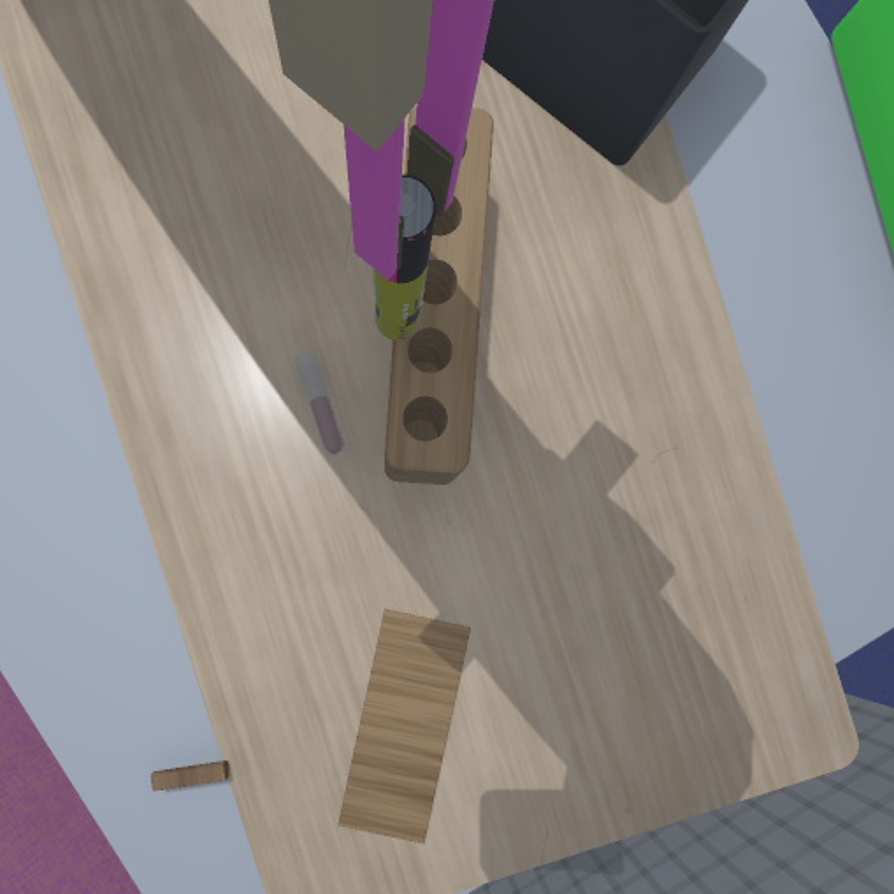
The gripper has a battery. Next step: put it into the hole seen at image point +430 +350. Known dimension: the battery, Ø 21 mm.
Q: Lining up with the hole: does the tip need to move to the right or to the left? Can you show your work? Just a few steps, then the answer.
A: Tip at [397, 318], hole at [430, 350]
Gap along the axis ≈ 4.3 mm
Pushed straight in, it lands at [396, 322]
Its miss has a component of 36.9 px to the left
Scale that way ≈ 2.08 px/mm
Offset = 36.9 / 2.08 = 17.7 mm
=> right
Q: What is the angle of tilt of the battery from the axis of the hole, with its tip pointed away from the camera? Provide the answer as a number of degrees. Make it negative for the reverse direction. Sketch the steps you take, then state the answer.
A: Tip at [397, 318]
50 mm back along its center line: [401, 248]
If it were straight, that would be at [402, 247]
The difference has a component of 1.5 px nearer to the camera
At about 2.77 px/mm, that's 1.5 / 2.77 = 0.5 mm
Its upper end leans asin(0.5 / 50) = 1° that way, so its tip points further from the camera
=> +1
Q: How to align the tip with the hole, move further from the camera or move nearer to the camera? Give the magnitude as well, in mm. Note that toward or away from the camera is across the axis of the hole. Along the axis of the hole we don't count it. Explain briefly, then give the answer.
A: Tip at [397, 318], hole at [430, 350]
Gap along the axis ≈ 4.3 mm
Pushed straight in, it lands at [396, 322]
Its miss has a component of 22.1 px further from the camera
Scale that way ≈ 2.08 px/mm
Offset = 22.1 / 2.08 = 10.6 mm
=> 10.6 mm nearer
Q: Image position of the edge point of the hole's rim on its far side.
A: [433, 328]
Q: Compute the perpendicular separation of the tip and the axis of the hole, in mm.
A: 20.7
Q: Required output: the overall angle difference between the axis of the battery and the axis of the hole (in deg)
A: 1
